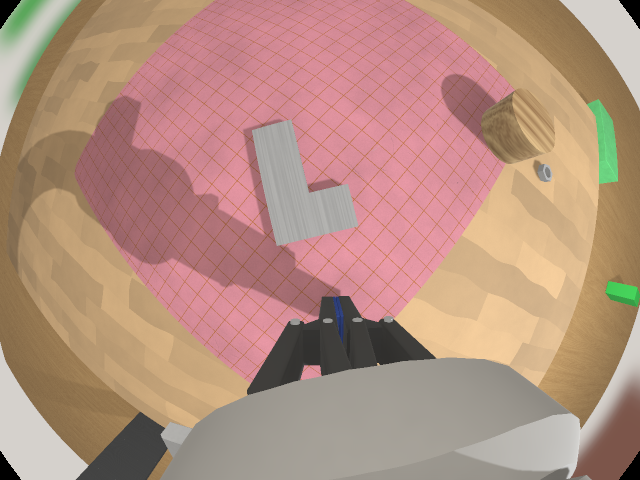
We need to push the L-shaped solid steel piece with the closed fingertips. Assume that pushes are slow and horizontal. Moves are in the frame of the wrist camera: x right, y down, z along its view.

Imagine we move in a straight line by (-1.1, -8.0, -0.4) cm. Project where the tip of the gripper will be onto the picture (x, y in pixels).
(320, 190)

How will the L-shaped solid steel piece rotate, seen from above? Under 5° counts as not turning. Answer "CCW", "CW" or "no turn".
CCW

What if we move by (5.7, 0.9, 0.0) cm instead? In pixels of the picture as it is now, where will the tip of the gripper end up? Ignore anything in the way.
(413, 317)

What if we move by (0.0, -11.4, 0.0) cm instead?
(335, 145)

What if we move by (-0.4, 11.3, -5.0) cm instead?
(329, 473)

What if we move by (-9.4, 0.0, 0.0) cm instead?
(206, 304)
